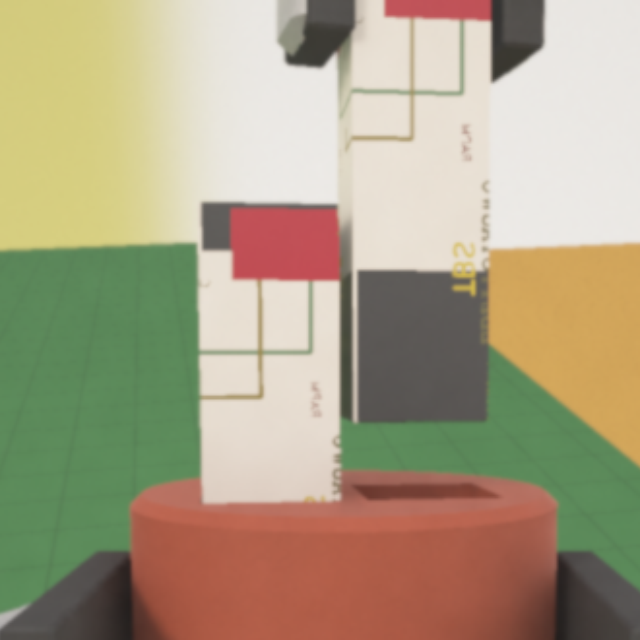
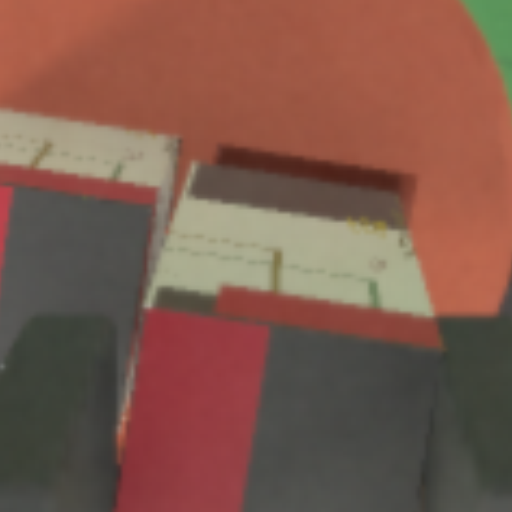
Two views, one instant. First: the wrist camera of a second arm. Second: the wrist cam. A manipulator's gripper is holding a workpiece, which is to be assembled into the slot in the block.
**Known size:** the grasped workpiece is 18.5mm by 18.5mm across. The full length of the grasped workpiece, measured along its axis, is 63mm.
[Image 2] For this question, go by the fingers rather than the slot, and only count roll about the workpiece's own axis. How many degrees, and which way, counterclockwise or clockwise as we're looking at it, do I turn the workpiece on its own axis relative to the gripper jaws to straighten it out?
9 degrees counterclockwise
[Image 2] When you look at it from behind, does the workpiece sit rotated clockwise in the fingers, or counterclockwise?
clockwise
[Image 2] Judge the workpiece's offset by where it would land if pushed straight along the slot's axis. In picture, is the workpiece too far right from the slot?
No
